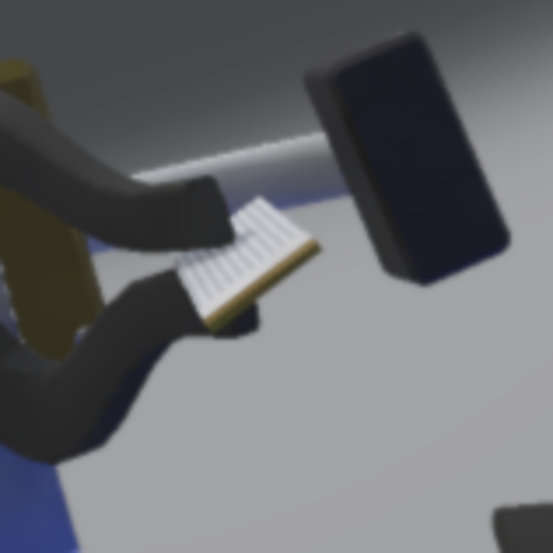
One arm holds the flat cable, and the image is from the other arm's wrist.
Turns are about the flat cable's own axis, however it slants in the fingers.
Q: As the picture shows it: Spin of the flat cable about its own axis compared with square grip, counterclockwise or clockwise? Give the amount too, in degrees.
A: 19 degrees counterclockwise

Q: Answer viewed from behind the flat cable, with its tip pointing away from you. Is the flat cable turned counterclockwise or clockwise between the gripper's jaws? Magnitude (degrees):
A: 19 degrees clockwise

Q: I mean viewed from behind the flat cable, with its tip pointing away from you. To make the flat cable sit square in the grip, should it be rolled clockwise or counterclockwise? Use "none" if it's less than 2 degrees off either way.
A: counterclockwise

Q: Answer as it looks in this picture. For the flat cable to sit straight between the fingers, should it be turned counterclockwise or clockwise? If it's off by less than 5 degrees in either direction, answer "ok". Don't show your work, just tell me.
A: clockwise
